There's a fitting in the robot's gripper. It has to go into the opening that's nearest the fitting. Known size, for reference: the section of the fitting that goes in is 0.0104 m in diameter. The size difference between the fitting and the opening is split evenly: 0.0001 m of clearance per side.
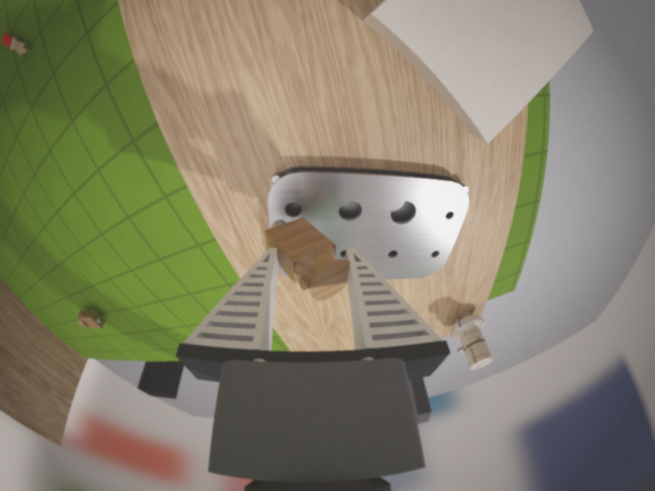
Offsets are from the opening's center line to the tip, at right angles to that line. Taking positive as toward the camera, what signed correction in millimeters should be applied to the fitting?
+6.0 mm

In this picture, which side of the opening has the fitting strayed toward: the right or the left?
It has strayed toward the left.

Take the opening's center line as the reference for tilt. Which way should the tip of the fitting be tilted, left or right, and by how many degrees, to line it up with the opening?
Right, 33 degrees

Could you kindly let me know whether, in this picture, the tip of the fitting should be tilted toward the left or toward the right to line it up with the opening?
The tip should be tilted toward the right.

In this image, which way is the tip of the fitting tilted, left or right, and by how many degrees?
Left, 33 degrees
